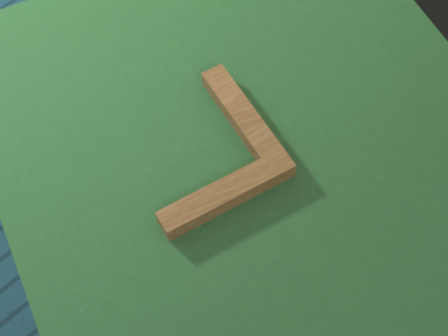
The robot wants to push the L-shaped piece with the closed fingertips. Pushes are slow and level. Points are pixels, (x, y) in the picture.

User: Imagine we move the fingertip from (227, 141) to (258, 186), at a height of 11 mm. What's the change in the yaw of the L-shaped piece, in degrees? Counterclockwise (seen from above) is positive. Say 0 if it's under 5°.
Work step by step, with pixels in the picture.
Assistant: In the picture, it goes mostly down.
The center of mass is at (233, 155).
The push's line passes through the center of mass.
Pushing down, through the center of mass, slides it with almost no turn.
Answer: 0
